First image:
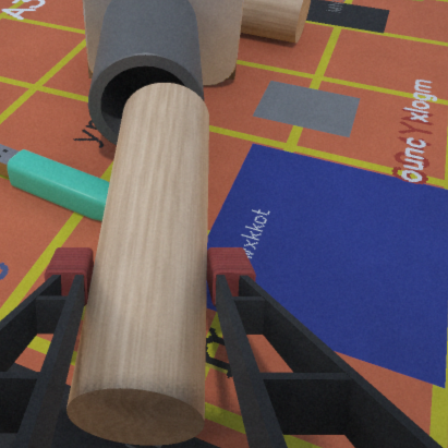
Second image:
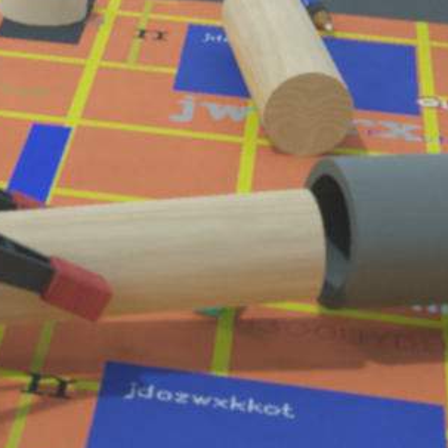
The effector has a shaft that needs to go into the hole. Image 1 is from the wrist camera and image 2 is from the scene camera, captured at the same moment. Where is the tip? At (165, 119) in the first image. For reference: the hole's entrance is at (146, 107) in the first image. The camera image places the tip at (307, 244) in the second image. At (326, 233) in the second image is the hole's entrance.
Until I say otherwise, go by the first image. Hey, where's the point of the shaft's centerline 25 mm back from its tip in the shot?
(160, 173)
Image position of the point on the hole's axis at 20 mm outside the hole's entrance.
(144, 143)
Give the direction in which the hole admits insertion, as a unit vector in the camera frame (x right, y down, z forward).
[0.03, -0.68, 0.73]
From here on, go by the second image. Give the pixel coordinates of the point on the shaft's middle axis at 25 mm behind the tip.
(207, 252)
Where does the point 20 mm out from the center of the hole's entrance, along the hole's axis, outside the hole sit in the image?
(249, 237)
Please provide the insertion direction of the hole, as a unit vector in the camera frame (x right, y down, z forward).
[0.99, -0.05, 0.15]
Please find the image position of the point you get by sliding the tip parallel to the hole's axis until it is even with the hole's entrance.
(336, 243)
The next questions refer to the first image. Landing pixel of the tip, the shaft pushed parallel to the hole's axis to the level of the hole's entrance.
(165, 106)
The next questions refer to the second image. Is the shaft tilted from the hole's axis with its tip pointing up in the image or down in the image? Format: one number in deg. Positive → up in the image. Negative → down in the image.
+2
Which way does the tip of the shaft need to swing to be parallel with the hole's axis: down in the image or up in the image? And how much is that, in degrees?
2° down
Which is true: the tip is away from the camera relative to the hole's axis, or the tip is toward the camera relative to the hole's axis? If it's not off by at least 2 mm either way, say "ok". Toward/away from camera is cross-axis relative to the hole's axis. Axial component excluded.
toward
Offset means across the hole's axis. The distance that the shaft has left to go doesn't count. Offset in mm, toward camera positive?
6.0 mm
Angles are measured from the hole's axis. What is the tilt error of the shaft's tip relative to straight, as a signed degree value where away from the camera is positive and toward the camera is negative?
-5°
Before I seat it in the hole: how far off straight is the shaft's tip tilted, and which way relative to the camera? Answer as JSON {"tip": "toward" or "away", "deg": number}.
{"tip": "toward", "deg": 5}
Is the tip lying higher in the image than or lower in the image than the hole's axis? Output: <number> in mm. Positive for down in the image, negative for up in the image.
+2.5
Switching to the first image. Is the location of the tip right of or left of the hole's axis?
right
